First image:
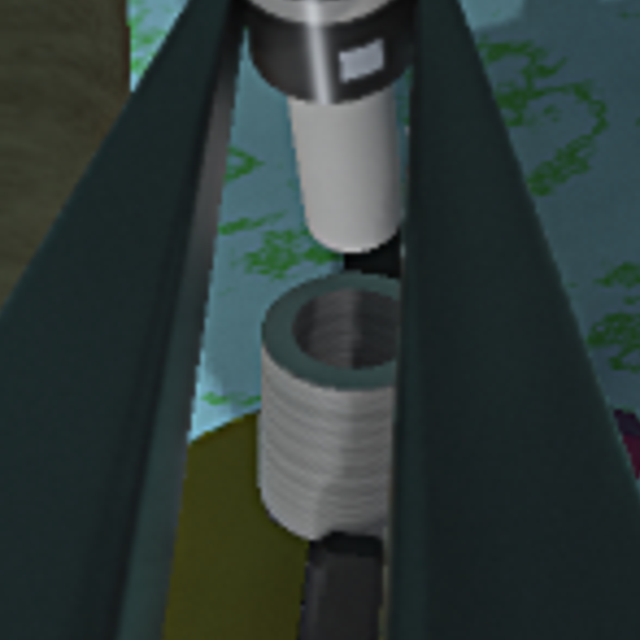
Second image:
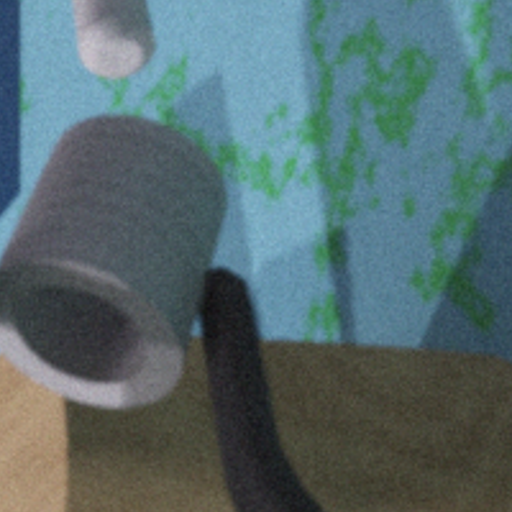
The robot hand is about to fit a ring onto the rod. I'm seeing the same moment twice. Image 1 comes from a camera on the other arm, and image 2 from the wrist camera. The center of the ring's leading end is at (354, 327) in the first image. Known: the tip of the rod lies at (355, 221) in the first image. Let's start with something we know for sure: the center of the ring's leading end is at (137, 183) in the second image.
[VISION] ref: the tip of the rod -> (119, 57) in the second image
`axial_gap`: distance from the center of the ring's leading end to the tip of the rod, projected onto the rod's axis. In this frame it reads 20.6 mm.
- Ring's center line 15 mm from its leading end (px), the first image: (350, 435)
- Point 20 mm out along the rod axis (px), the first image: (367, 325)
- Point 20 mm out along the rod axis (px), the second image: (138, 169)
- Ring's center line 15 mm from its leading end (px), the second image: (98, 286)
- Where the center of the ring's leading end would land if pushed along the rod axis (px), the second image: (117, 66)
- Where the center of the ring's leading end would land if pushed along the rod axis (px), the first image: (340, 220)
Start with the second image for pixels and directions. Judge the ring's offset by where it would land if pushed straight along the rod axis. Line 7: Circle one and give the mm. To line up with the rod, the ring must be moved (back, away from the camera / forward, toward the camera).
Forward, toward the camera, 1 mm
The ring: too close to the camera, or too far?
Too far
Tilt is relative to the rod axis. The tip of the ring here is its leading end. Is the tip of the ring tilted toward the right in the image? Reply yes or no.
yes
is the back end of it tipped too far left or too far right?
left
